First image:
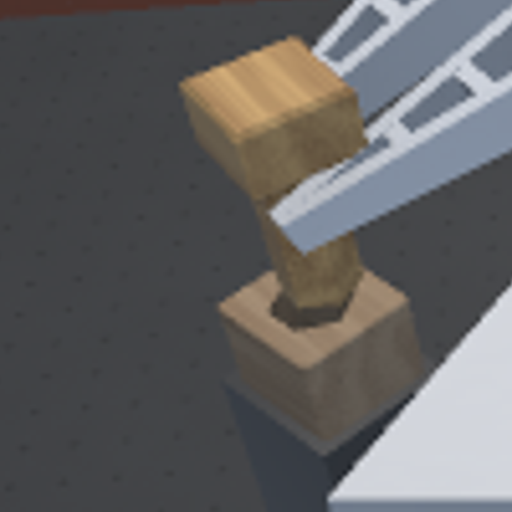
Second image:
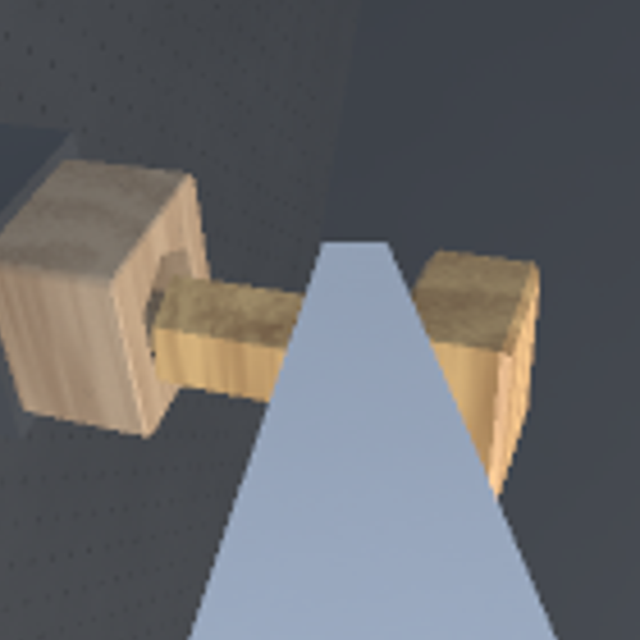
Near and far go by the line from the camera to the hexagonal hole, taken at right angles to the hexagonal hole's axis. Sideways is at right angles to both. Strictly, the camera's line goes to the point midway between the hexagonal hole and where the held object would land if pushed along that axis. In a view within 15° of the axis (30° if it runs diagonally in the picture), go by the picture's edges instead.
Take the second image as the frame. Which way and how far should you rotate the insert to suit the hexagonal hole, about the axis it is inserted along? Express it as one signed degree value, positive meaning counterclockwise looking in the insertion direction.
+11°

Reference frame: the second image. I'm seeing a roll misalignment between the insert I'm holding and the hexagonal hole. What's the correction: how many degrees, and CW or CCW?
11° CCW

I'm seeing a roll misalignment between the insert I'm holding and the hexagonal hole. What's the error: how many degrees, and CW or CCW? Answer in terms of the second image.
11° CW

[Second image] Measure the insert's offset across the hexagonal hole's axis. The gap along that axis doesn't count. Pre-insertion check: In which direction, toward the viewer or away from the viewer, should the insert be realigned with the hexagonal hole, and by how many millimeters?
Away from the viewer, 1.9 mm

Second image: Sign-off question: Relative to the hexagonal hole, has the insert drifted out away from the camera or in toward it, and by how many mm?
In toward the camera, 1.9 mm

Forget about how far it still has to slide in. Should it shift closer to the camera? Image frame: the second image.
No

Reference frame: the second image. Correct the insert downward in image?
No

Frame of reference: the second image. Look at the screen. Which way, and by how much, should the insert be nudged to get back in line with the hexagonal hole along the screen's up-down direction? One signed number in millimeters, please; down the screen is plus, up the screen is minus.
-2.6 mm

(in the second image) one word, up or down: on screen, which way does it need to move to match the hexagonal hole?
up
